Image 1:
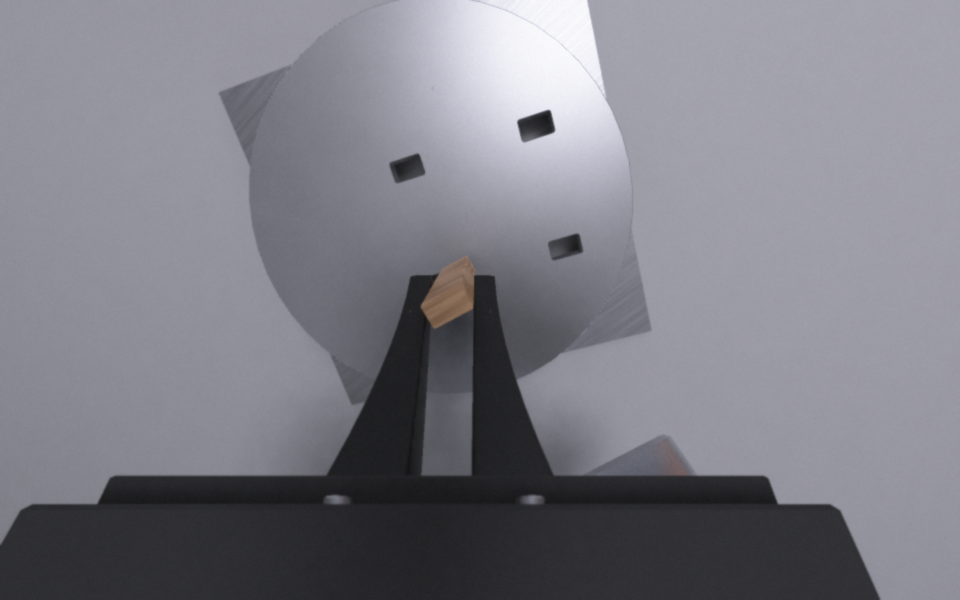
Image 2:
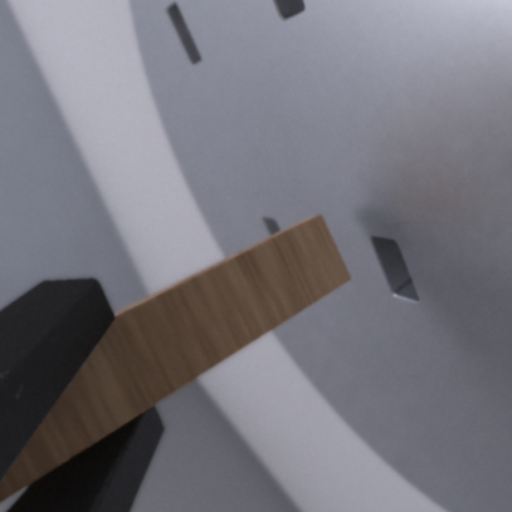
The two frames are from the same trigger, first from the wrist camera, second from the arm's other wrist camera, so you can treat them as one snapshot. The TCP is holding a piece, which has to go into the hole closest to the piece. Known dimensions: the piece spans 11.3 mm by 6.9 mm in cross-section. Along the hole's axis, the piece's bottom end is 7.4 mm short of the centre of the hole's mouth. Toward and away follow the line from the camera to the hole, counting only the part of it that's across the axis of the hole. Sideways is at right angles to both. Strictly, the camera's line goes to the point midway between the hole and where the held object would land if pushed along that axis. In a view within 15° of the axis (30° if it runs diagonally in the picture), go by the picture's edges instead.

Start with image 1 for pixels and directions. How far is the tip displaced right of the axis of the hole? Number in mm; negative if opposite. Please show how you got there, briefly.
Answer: Tip at [458, 270], hole at [444, 281]
Gap along the axis ≈ 7.4 mm
Pushed straight in, it lands at [460, 266]
Its miss has a component of 16.5 px right
Scale that way ≈ 2.5 px/mm
Offset = 16.5 / 2.5 = 6.6 mm
Final answer: 6.6

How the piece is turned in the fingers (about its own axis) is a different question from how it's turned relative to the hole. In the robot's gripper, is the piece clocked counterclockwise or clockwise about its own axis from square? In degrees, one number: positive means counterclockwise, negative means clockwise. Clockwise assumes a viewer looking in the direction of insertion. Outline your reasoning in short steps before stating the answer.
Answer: Across its tip, its midline runs from [453, 262] to [463, 278]
Square in the fingers, that would run from [458, 261] to [458, 279]
So it's rolled about 29° counterclockwise
Final answer: 29

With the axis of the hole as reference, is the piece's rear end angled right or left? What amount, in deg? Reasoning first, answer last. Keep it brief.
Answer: Tip at [458, 270]
50 mm back along its center line: [447, 305]
If it were straight, that would be at [436, 308]
The difference has a component of 11.4 px right
At about 3.97 px/mm, that's 11.4 / 3.97 = 2.9 mm
Its rear end leans asin(2.9 / 50) = 3° that way, so its tip points left
Final answer: Right, 3 degrees

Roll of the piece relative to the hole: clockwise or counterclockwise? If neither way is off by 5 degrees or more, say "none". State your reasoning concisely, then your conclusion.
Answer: Across its tip, its midline runs from [453, 262] to [463, 278]
Matched to the hole, that would run from [455, 261] to [461, 278]
So it's rolled about 12° counterclockwise
Final answer: Counterclockwise

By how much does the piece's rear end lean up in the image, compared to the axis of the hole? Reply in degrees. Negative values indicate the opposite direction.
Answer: 1

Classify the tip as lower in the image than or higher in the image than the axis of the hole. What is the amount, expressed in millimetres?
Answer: Higher, 6.2 mm
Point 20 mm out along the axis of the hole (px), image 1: [435, 294]
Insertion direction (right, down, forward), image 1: [0.06, -0.27, 0.96]
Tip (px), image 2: [327, 248]
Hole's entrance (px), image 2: [394, 269]
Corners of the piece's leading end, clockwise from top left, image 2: [303, 218], [321, 213], [352, 279], [332, 280]
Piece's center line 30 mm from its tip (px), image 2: [106, 372]
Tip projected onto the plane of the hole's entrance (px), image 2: [363, 225]

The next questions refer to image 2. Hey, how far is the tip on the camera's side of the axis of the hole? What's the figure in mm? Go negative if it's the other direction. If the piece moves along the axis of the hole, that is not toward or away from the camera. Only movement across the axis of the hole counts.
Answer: -0.2
